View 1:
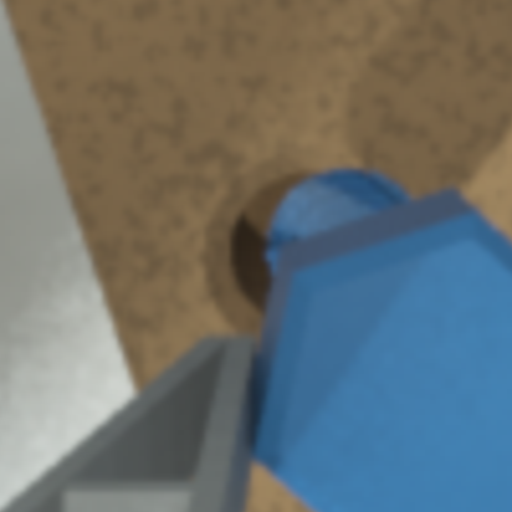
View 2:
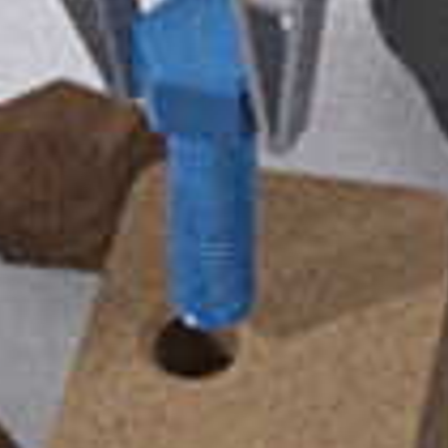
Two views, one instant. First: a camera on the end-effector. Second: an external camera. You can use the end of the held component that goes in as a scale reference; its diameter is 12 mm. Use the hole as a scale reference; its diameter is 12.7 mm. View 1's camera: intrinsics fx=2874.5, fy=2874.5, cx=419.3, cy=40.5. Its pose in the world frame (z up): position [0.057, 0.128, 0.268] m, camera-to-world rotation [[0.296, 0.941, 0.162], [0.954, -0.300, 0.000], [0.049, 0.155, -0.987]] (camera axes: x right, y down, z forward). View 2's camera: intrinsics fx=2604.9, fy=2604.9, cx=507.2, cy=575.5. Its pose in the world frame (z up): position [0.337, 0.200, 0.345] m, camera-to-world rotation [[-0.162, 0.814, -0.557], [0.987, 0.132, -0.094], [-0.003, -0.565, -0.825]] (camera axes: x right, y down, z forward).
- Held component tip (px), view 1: (345,244)
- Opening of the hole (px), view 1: (312,256)
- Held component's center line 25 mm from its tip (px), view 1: (383,309)
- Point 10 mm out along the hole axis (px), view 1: (314,288)
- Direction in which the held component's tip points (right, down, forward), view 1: [-0.12, -0.10, 0.99]
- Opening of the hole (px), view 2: (195,336)
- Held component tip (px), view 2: (214,300)
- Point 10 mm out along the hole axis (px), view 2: (188,291)
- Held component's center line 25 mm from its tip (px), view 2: (213,178)
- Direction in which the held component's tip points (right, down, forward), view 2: [-0.09, 0.57, 0.81]
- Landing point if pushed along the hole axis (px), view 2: (218,330)
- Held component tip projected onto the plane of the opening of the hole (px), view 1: (343,225)
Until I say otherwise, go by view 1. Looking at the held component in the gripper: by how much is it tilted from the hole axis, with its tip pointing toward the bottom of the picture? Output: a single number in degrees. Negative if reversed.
3
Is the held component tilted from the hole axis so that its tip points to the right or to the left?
Left
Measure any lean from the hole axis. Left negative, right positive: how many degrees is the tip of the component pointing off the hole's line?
-4°
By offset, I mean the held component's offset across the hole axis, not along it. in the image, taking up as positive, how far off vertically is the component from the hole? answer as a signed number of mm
+2.5 mm
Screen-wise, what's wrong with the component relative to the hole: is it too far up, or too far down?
It's too far up on the screen.
